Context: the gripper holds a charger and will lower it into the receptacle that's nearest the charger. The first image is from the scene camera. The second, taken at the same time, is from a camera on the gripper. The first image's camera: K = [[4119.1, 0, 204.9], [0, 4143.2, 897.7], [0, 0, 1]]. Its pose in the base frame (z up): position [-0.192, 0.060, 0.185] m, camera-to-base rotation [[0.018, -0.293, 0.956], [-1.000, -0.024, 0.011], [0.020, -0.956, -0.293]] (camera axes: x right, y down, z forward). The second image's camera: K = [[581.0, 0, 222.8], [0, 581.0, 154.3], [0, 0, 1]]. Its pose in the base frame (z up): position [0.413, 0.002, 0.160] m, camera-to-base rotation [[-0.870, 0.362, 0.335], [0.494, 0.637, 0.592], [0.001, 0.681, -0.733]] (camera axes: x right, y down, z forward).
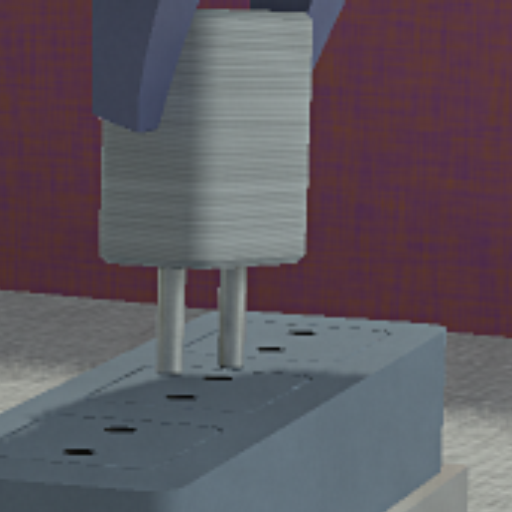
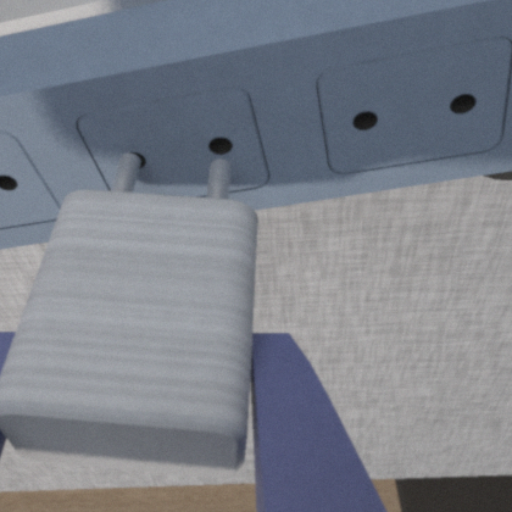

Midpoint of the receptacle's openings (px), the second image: [176, 153]
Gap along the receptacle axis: 2.6 mm
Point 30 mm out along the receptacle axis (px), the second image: [167, 270]
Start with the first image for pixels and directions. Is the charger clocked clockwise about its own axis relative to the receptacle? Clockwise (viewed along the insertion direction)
Yes
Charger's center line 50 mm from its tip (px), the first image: [209, 51]
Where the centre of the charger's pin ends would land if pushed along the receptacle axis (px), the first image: [199, 387]
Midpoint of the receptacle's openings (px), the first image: [199, 387]
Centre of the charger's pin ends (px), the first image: [200, 371]
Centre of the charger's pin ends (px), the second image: [175, 161]
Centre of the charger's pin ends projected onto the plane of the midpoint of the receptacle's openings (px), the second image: [176, 153]
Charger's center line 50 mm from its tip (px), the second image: [128, 402]
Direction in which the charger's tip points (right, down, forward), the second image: [0.08, -0.71, 0.70]
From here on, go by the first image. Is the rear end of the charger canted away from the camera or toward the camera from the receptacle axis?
Away
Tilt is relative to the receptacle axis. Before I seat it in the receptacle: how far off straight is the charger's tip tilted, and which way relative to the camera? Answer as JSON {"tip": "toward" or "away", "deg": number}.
{"tip": "toward", "deg": 5}
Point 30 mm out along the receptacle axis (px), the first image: [203, 198]
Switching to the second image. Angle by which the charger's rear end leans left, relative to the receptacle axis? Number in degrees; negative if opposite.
4
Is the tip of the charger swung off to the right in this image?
Yes.
